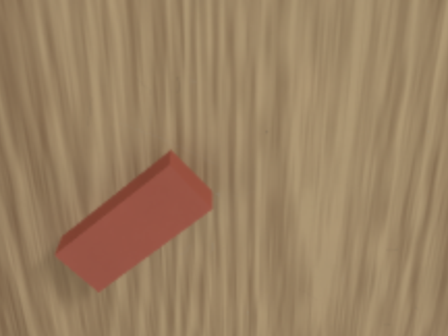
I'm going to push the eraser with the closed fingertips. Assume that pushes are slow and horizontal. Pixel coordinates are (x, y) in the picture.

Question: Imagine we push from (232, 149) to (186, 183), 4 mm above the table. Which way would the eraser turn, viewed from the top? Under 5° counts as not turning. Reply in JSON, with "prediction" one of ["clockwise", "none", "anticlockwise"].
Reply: {"prediction": "none"}
